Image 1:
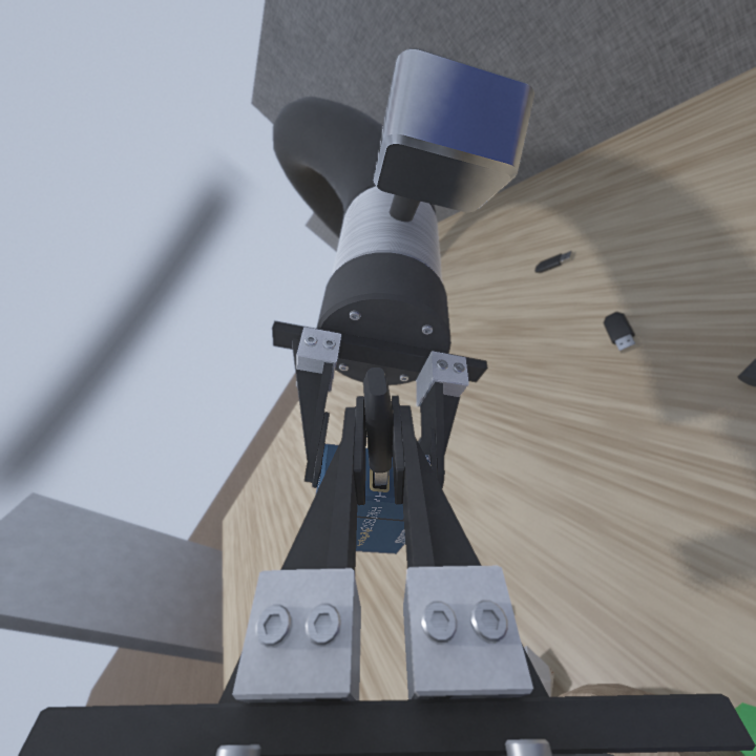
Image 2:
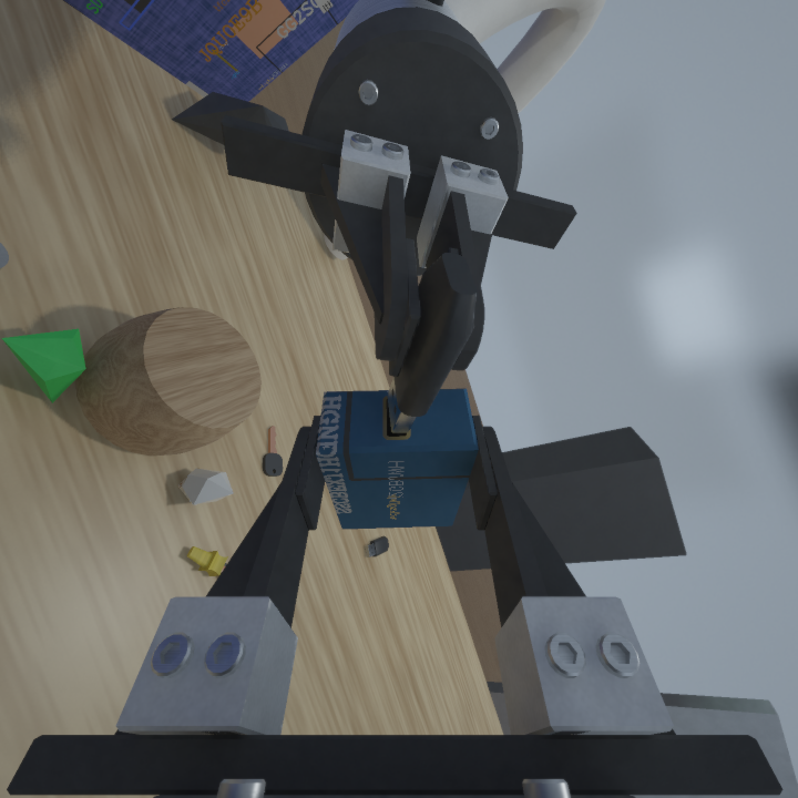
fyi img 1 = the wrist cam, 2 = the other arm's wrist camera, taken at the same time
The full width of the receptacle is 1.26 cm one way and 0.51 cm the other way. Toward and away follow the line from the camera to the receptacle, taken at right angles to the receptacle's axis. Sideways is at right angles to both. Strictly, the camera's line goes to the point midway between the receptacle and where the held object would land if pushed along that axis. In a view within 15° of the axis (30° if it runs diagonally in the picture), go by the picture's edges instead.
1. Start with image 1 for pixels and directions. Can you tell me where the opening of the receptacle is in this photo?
(379, 472)
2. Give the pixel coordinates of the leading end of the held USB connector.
(379, 470)
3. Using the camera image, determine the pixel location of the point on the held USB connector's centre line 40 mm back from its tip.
(377, 391)
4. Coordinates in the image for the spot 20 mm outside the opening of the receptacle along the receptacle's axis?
(392, 442)
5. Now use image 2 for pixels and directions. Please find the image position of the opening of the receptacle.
(396, 416)
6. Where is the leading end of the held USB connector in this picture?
(397, 413)
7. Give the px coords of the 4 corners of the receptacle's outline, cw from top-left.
(386, 398), (404, 398), (406, 436), (386, 436)
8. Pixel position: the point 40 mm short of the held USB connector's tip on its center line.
(450, 292)
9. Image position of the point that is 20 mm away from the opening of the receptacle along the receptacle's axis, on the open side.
(396, 364)
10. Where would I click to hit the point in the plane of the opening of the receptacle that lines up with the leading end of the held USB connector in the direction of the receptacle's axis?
(397, 416)
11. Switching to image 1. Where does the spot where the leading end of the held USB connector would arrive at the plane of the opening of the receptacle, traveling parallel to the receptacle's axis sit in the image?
(378, 472)
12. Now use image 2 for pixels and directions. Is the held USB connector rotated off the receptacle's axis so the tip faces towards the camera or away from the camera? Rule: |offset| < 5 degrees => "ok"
ok
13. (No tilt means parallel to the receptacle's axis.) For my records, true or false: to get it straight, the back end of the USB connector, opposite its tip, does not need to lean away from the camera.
False
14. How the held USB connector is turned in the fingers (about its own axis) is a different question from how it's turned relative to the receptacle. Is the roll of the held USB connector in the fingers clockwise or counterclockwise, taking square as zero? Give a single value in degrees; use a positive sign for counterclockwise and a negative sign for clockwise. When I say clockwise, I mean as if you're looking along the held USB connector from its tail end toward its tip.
5
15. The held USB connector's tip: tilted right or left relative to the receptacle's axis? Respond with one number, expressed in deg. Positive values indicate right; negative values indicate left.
-13
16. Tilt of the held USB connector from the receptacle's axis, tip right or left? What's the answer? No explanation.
Left
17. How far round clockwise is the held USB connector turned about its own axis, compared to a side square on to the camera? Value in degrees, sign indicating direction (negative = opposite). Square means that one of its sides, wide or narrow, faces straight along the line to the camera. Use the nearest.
-26
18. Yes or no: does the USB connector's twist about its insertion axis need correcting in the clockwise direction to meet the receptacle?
Yes
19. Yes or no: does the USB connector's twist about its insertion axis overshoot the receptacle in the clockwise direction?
No
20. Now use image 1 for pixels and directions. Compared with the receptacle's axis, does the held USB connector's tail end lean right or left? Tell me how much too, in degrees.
Left, 14 degrees
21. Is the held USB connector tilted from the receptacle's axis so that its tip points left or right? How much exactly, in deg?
Right, 14 degrees
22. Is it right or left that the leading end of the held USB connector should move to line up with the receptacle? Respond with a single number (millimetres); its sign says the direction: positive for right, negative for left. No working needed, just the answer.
0.3
